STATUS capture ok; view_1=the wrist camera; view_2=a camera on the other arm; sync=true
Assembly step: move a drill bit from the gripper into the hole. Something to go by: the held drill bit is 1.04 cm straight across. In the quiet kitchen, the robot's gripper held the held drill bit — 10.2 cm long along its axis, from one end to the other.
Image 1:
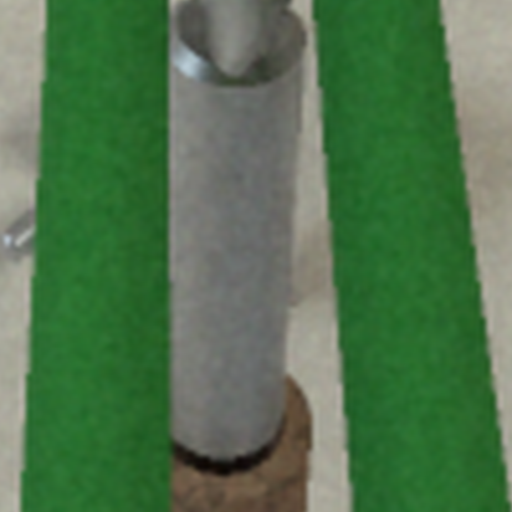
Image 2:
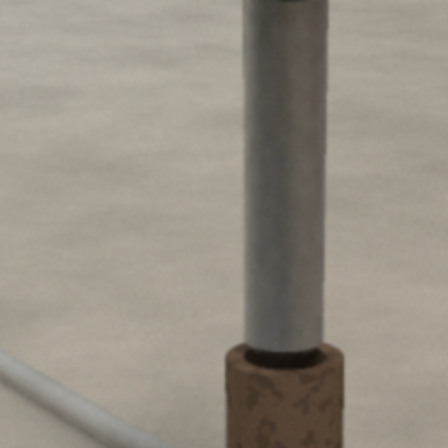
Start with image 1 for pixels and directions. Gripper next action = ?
It's lined up and straight, so push it straight in.
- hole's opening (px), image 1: [221, 422]
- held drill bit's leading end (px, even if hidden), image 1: [221, 414]
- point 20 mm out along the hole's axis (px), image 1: [226, 271]
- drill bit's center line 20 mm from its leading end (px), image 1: [226, 261]
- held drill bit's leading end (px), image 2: [283, 346]
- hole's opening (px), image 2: [285, 356]
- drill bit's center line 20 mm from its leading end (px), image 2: [284, 196]
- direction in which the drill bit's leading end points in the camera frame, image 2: [-0.03, 0.92, 0.39]
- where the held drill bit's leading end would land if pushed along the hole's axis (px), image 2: [283, 356]
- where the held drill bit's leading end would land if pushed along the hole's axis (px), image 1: [221, 424]
